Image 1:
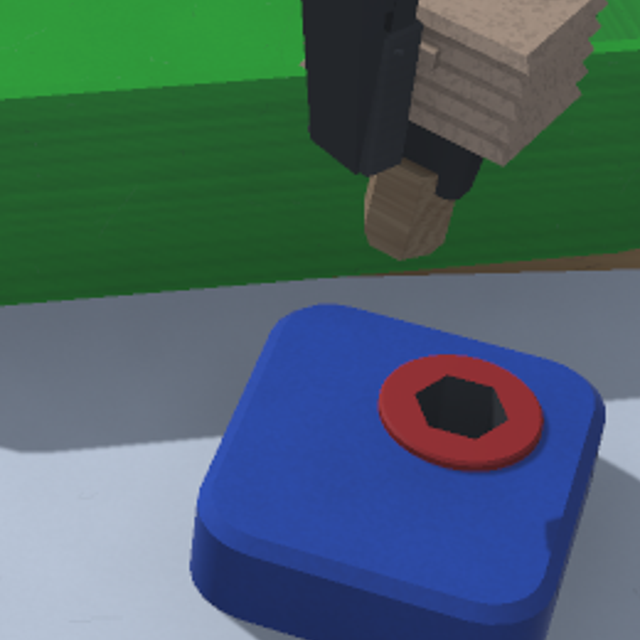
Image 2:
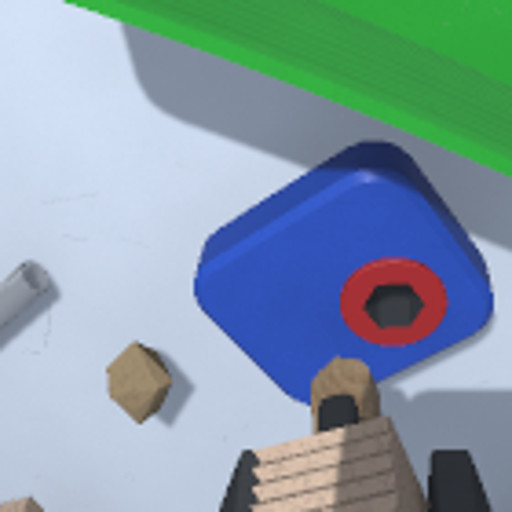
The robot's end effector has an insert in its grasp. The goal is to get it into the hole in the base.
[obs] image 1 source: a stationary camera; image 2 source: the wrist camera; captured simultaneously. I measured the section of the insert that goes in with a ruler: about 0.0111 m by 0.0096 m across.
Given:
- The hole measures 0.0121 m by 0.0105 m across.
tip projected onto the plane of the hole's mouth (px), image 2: (346,278)
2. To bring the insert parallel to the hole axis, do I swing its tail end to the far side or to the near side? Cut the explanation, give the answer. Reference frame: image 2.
near side
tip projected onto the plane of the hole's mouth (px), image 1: (372,402)
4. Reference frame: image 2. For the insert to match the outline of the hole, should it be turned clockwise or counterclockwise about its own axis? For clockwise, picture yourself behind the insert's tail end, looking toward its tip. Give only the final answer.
counterclockwise
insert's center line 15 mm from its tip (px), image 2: (348,444)
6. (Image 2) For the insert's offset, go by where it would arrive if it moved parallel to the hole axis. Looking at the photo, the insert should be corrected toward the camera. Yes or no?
No
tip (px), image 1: (399,238)
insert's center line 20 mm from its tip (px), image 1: (432,107)
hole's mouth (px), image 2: (393,306)
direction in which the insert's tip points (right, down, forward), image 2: [-0.05, -0.69, 0.72]
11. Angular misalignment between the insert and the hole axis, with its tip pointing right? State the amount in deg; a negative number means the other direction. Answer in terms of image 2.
-3
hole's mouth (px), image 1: (461,406)
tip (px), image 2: (344,374)
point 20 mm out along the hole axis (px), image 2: (397,376)
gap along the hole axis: 26.9 mm
